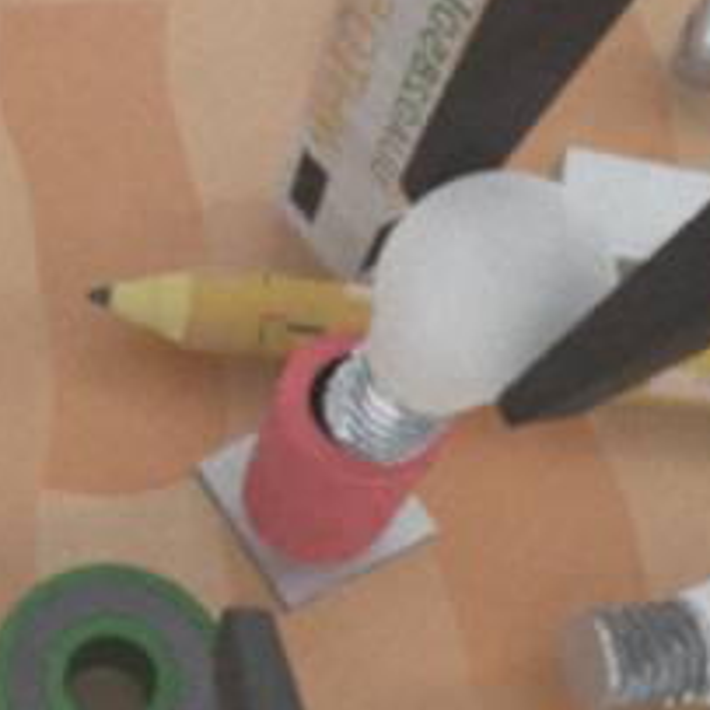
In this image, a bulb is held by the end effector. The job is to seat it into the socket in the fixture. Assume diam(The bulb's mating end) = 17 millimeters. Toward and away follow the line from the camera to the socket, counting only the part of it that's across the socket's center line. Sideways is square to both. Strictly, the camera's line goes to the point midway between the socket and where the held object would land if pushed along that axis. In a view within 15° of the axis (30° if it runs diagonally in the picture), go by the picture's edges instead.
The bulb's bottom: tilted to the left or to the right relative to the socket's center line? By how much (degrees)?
8 degrees left
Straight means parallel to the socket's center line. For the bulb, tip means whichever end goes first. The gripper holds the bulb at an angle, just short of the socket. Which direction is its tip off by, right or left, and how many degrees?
Left, 8 degrees
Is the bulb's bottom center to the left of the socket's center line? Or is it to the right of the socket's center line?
right
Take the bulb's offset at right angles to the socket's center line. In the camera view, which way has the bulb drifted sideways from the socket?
To the right
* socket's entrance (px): [365, 403]
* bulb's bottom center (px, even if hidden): [375, 415]
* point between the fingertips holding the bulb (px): [484, 296]
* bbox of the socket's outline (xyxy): [307, 352, 424, 455]
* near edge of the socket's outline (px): [340, 447]
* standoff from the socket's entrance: 1.3 mm
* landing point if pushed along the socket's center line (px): [373, 419]
